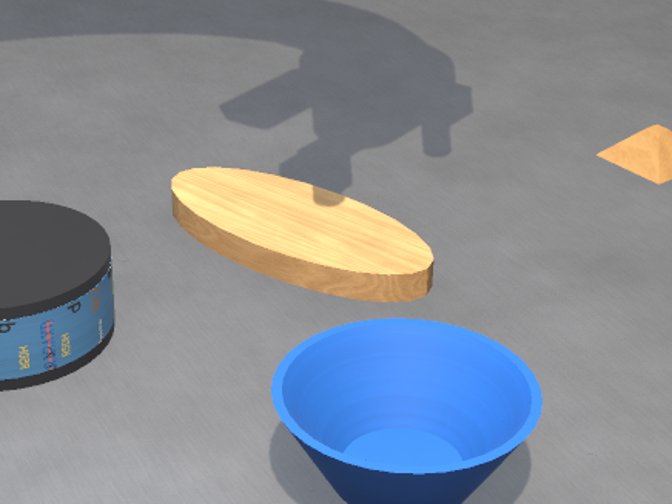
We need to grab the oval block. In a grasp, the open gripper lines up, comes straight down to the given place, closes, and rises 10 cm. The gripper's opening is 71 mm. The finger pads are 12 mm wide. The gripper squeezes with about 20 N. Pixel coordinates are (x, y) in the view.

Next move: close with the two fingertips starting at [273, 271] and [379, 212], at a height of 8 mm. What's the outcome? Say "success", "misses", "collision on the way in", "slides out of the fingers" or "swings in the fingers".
success
